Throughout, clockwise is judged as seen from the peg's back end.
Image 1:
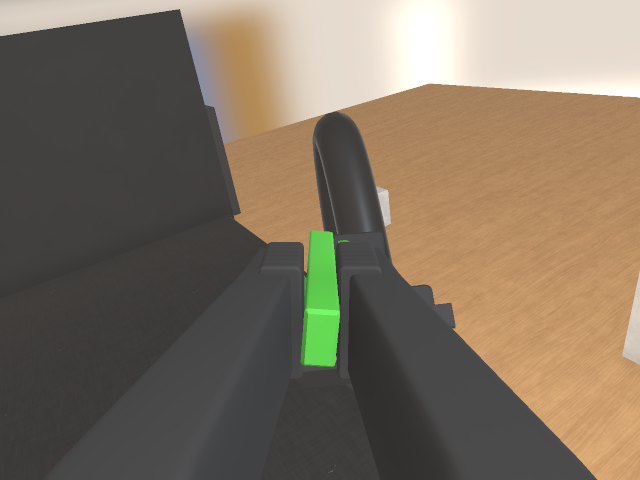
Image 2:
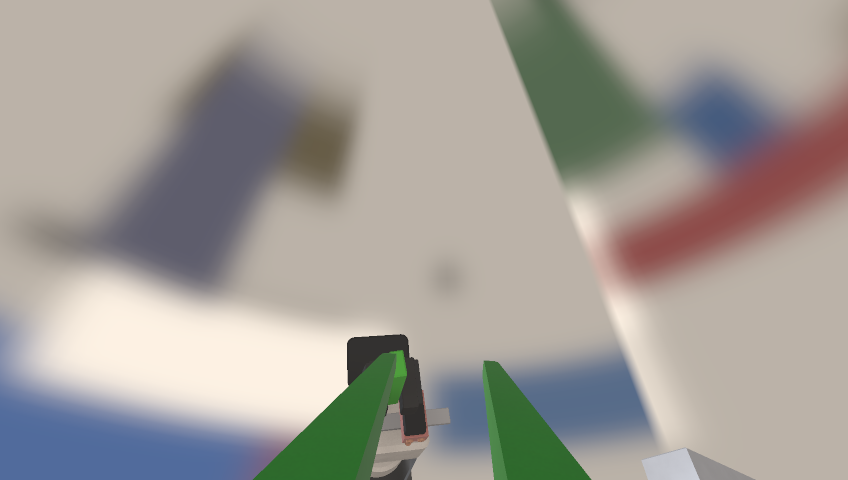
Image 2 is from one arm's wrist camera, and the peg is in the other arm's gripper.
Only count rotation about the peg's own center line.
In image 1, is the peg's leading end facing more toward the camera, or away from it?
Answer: Away
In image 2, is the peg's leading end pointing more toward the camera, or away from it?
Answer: Toward
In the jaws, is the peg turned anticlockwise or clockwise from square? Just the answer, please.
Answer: Clockwise
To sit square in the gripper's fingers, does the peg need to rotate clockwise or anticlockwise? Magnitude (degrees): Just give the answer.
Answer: 4 deg anticlockwise
